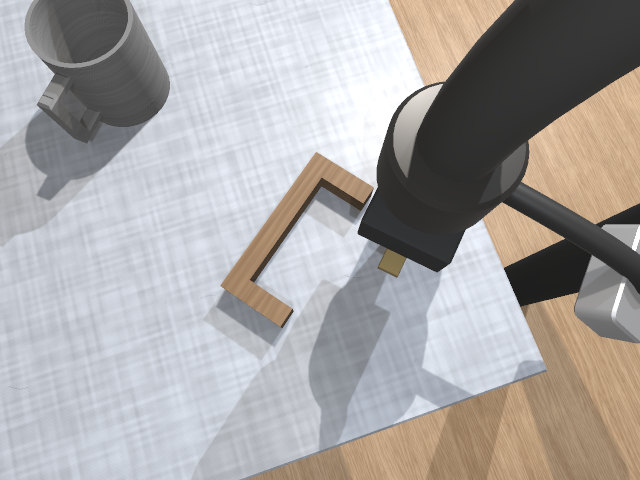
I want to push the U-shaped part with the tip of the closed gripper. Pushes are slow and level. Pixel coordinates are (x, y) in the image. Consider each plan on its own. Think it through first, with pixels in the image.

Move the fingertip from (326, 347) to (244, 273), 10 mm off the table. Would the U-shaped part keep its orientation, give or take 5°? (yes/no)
Center of mass: (289, 232)
Looking along the push, its line passes 49 mm left of the center of mass.
Pushing on the left turns it clockwise.
Answer: no

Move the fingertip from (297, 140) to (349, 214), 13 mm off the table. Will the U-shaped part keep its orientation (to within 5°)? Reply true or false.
Center of mass: (289, 232)
Looking along the push, its line passes 48 mm left of the center of mass.
Pushing on the left turns it clockwise.
Answer: false
